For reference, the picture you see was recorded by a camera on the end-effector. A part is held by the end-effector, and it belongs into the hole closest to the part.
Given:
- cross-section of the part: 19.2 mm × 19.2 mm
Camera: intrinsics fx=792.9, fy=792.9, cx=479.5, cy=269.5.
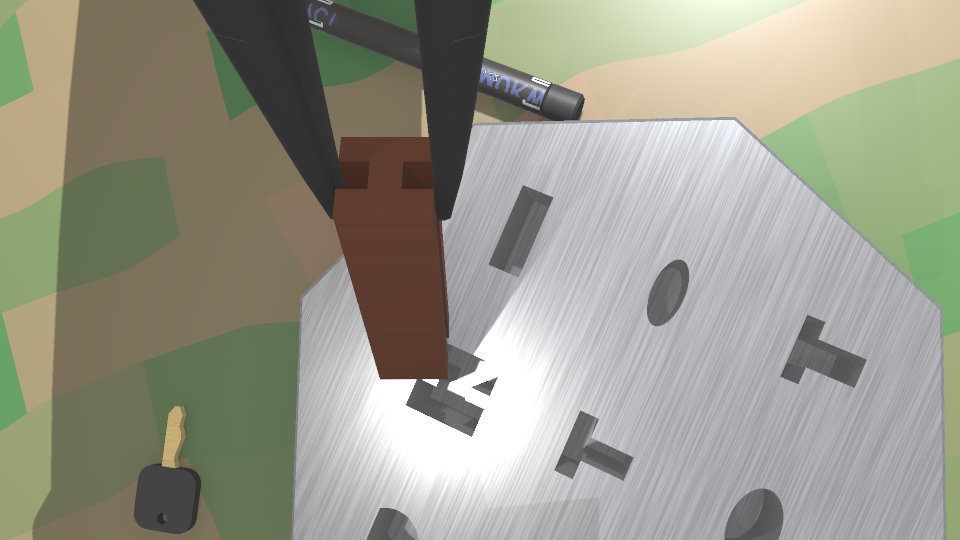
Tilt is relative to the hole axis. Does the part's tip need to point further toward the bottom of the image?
No
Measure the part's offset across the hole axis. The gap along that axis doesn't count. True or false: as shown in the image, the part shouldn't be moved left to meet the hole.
True
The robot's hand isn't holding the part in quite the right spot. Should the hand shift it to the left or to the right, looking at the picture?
It should shift it to the right.
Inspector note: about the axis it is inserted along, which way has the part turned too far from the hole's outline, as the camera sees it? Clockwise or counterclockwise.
counterclockwise
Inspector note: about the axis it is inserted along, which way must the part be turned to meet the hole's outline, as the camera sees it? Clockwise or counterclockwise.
clockwise
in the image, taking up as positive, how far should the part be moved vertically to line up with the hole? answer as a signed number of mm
-11 mm
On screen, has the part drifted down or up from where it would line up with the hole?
Up
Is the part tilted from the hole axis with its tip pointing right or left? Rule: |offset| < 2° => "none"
left
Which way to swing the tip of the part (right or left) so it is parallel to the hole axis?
right
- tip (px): (415, 348)
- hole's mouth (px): (453, 386)
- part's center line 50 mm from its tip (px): (400, 260)
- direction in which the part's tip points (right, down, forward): [0.00, 0.50, 0.87]
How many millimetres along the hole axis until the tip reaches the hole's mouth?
Hard to tell from nearly end-on: roughly 0 to 23 mm. A side view would help.
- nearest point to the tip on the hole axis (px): (448, 388)
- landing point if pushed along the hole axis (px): (420, 347)
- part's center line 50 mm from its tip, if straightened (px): (358, 353)
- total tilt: 27°
